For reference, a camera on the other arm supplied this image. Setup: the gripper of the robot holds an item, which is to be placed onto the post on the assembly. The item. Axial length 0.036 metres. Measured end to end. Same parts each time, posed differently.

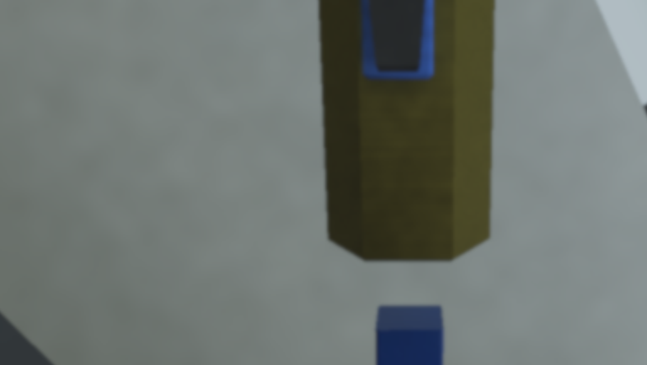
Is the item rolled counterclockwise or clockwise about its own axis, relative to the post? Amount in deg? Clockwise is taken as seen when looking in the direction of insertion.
0°

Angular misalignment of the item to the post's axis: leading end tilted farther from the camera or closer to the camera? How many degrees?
0°

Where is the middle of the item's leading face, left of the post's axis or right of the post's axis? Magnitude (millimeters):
0 mm
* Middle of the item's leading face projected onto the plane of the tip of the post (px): (409, 317)

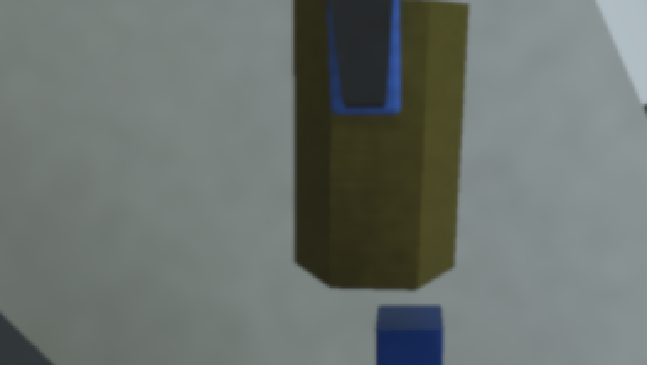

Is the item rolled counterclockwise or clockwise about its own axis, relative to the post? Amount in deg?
Counterclockwise, 2°

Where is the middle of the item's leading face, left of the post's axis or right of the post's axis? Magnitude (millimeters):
Left, 5 mm
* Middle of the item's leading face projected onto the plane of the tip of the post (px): (375, 315)

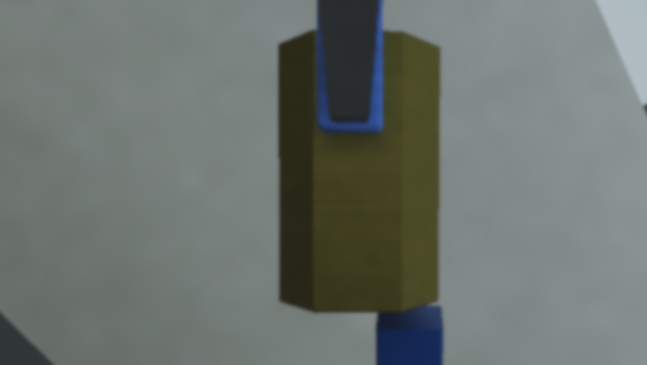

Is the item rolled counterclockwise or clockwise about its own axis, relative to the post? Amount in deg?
Counterclockwise, 3°

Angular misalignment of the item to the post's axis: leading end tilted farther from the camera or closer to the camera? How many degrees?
Closer, 13°

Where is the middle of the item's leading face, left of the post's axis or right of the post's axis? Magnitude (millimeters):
Left, 7 mm
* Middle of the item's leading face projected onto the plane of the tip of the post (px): (359, 317)

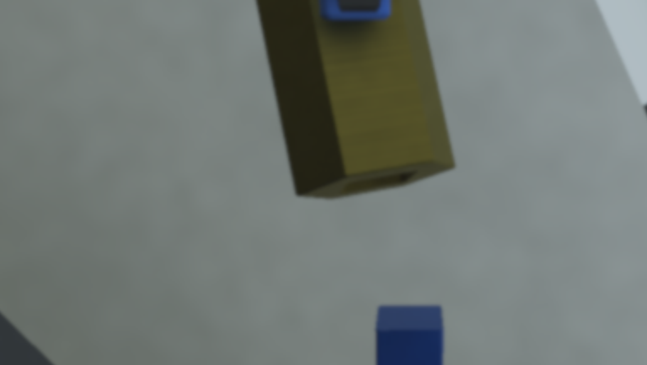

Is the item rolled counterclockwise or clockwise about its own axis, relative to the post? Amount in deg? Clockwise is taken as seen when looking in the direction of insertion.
Counterclockwise, 15°

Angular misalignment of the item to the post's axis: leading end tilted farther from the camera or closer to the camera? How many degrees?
Closer, 19°

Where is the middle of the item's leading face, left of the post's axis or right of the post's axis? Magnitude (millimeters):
Left, 4 mm
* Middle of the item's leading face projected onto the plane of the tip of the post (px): (380, 316)

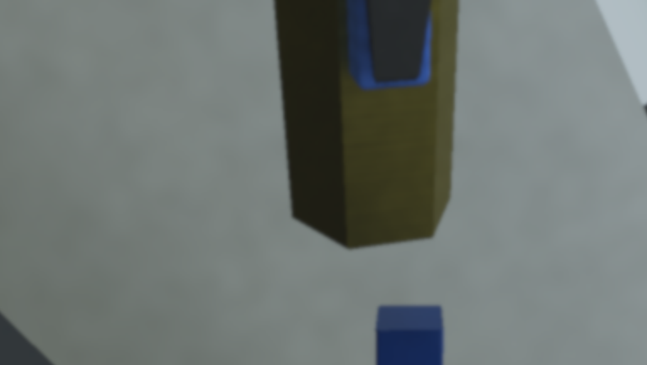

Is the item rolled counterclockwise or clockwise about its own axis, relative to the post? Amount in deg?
Counterclockwise, 16°

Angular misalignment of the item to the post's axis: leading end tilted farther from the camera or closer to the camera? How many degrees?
Farther, 16°

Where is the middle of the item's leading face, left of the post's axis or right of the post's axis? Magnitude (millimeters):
Left, 5 mm
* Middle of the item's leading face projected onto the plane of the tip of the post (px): (375, 314)
